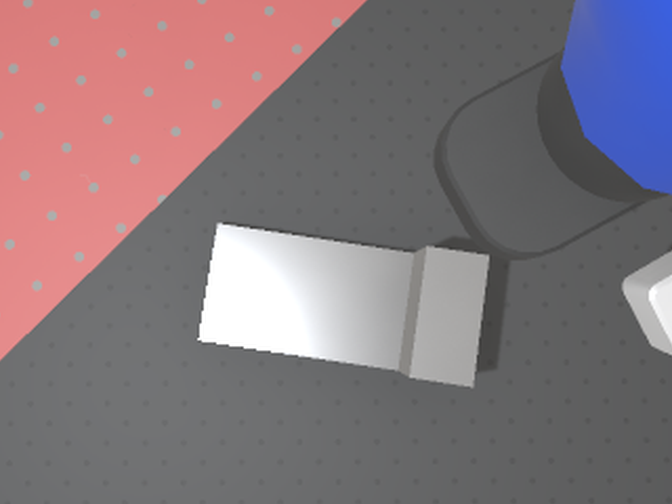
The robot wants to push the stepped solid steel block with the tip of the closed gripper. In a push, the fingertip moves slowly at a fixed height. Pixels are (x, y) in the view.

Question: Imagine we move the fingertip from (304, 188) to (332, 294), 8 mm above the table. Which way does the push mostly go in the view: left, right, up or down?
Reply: down

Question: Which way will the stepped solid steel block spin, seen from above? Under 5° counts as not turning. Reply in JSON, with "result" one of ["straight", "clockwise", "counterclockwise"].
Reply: {"result": "counterclockwise"}
